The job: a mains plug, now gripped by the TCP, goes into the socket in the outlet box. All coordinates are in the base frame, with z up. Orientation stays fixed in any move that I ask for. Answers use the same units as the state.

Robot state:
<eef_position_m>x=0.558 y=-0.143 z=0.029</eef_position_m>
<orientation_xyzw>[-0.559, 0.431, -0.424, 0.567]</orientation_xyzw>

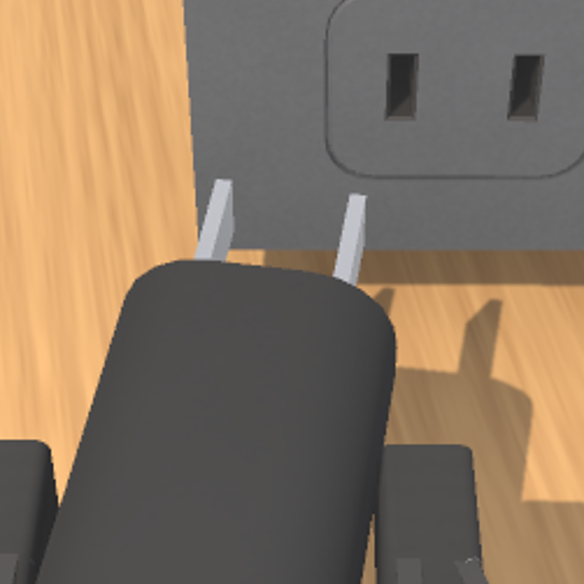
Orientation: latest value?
[-0.559, 0.431, -0.424, 0.567]
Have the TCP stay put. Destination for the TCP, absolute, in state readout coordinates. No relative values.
x=0.558 y=-0.143 z=0.029
